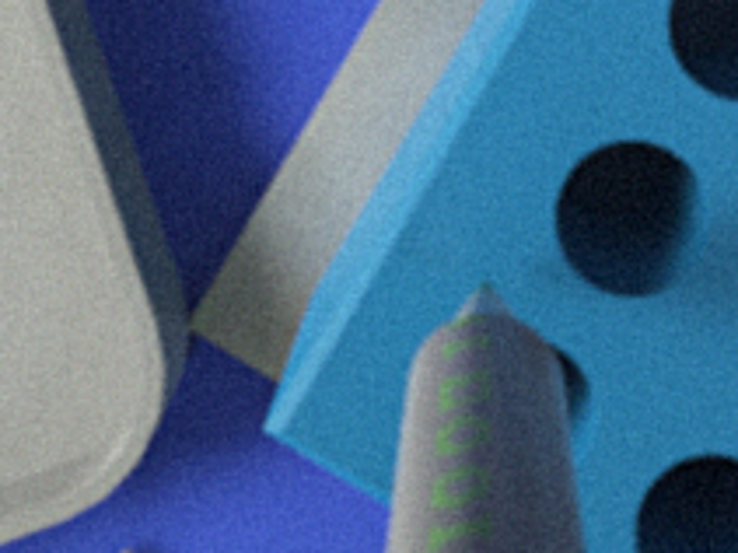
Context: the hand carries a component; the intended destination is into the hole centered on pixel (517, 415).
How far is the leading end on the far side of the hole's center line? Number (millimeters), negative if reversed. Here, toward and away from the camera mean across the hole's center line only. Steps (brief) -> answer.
Leading end at (486, 288), hole at (517, 415)
Gap along the axis ≈ 3.8 mm
Pushed straight in, it lands at (486, 276)
Its miss has a component of 140.4 px closer to the camera
Scale that way ≈ 9.11 px/mm
Offset = 140.4 / 9.11 = 15.4 mm
Answer: -15.4

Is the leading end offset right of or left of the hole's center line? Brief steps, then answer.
Leading end at (486, 288), hole at (517, 415)
Gap along the axis ≈ 3.8 mm
Pushed straight in, it lands at (486, 276)
Its miss has a component of 27.5 px left
Scale that way ≈ 8.91 px/mm
Offset = 27.5 / 8.91 = 3.1 mm
Answer: left
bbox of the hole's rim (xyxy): [439, 336, 595, 495]
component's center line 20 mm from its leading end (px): (486, 363)
